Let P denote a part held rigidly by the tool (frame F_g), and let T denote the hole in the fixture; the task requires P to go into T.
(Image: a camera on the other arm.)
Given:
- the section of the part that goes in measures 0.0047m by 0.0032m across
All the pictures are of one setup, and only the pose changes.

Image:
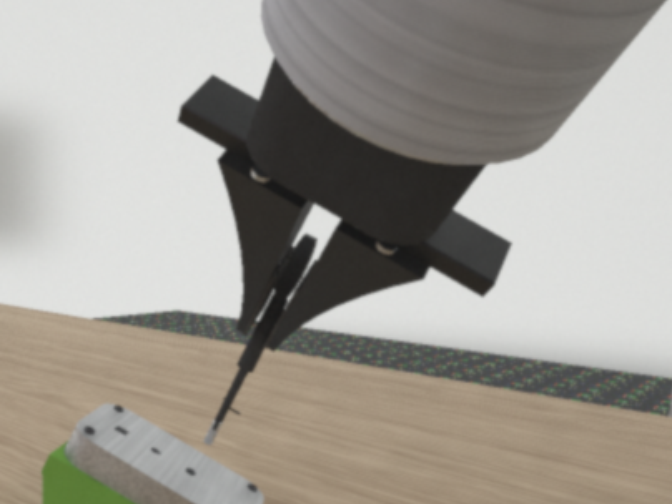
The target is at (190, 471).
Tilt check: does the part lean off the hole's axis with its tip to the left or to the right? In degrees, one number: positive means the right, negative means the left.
2
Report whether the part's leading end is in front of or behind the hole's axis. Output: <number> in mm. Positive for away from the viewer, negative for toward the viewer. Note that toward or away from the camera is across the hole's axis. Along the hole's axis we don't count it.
4.2
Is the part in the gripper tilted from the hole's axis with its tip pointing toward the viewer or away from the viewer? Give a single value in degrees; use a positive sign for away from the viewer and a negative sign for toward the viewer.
4

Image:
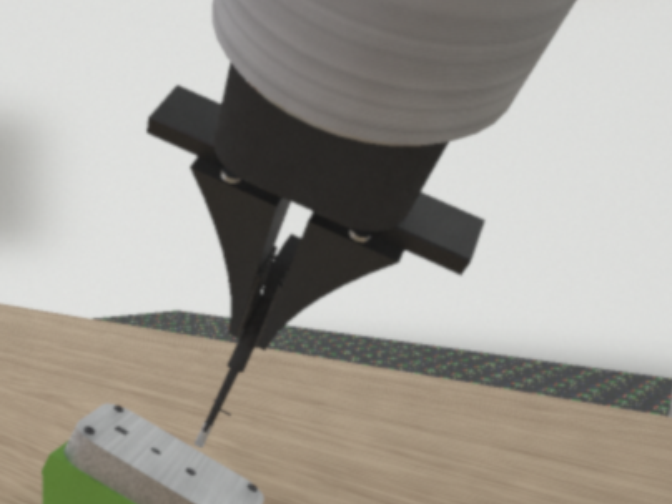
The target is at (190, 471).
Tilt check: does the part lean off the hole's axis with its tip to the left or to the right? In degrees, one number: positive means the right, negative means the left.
3
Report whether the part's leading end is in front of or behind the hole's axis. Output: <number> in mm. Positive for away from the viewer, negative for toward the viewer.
2.6
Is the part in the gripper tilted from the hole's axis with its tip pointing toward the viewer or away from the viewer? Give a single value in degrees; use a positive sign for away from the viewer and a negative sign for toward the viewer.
-1

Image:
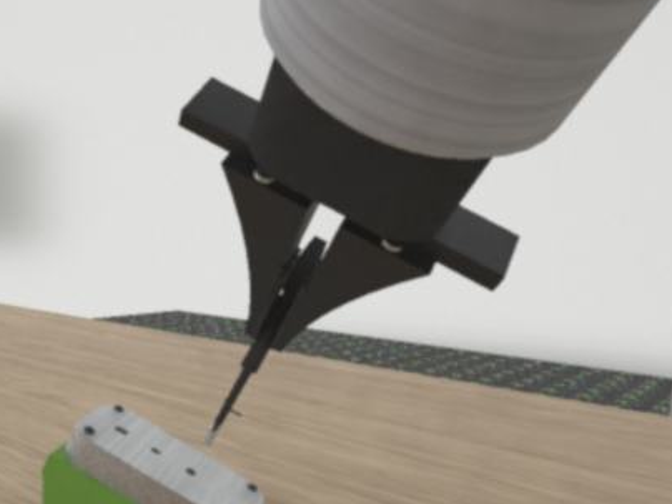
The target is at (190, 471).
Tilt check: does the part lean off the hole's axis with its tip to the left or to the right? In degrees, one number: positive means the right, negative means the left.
0
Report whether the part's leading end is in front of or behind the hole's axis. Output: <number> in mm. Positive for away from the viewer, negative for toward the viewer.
0.0
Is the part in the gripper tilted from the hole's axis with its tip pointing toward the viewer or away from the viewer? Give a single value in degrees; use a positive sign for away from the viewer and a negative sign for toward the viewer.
0

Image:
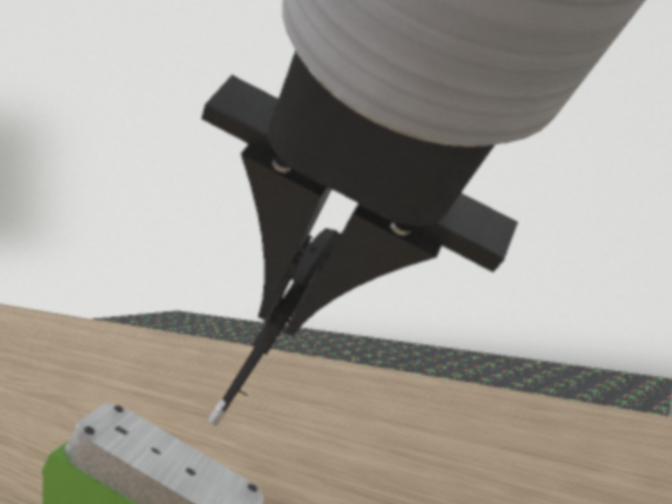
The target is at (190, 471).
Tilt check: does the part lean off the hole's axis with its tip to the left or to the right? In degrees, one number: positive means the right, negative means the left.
-4
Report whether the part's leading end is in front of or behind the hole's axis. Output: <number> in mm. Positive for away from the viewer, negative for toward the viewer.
6.2
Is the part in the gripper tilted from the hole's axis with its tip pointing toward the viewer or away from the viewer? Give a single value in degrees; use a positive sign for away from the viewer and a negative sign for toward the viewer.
-11

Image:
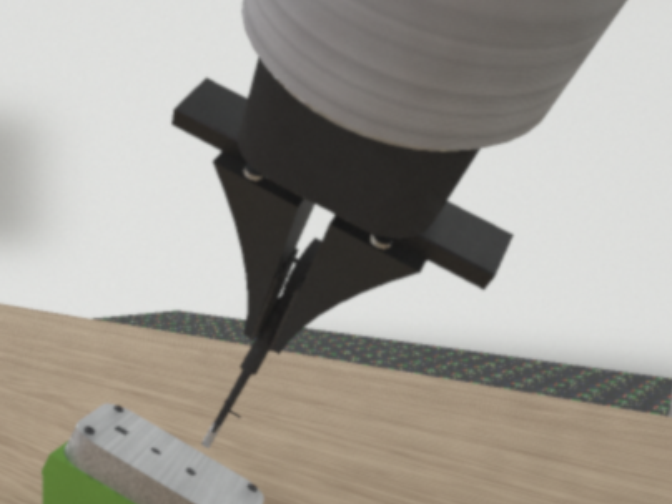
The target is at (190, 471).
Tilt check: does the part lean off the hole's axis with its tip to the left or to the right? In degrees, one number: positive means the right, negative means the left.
0
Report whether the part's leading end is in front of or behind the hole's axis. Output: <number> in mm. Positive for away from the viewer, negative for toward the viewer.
0.0
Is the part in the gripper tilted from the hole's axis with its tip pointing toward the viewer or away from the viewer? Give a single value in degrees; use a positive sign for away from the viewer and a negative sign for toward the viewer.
0

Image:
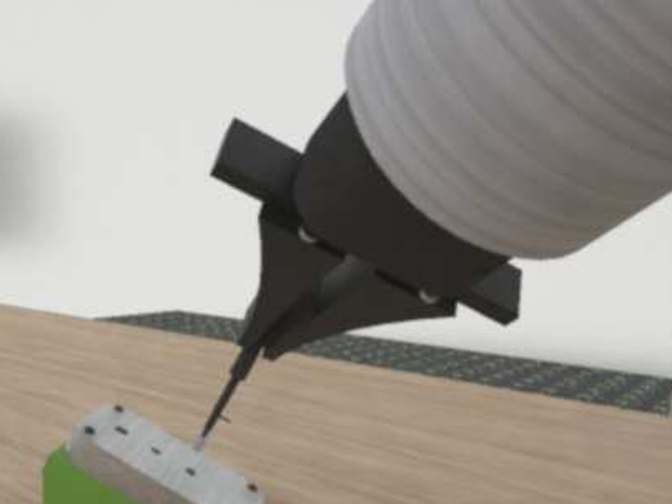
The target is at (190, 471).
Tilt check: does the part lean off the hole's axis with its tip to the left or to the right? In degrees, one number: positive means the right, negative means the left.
0
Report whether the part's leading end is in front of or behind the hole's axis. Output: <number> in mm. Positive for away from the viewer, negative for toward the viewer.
3.1
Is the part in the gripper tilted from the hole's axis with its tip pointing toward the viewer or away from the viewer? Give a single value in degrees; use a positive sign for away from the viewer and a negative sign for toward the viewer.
0

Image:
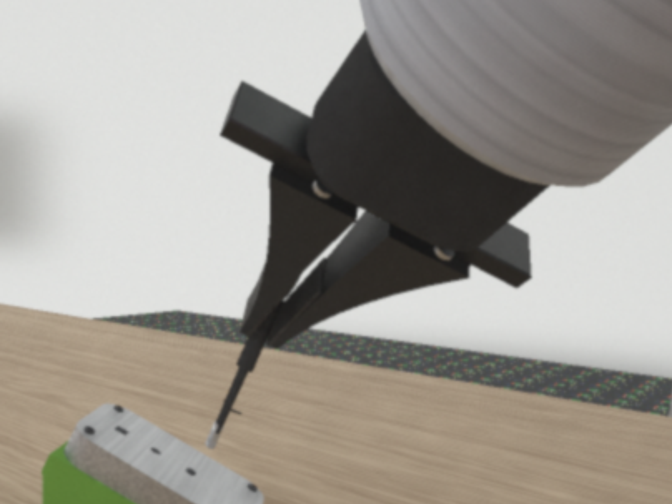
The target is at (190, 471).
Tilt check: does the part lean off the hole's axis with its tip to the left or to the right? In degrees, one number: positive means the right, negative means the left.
5
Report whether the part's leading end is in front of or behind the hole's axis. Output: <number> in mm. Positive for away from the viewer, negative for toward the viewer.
-0.3
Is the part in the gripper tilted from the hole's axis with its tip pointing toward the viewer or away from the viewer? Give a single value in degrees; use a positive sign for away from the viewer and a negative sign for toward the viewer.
0
